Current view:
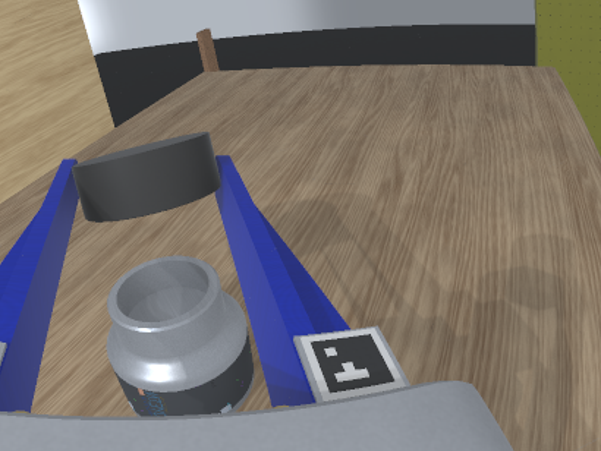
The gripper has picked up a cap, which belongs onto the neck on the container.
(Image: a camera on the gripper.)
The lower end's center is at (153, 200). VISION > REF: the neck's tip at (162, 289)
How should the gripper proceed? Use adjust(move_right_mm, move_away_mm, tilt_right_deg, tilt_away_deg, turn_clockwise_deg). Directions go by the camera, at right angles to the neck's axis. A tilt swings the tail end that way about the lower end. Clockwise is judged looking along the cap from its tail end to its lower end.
adjust(-5.9, -1.7, -2, -18, 0)

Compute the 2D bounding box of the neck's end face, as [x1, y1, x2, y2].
[108, 255, 217, 328]

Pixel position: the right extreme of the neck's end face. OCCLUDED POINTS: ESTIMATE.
(215, 273)

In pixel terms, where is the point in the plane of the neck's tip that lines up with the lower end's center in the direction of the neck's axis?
(175, 282)

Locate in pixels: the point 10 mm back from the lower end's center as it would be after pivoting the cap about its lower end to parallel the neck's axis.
(145, 175)

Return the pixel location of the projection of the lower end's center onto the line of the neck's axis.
(137, 207)
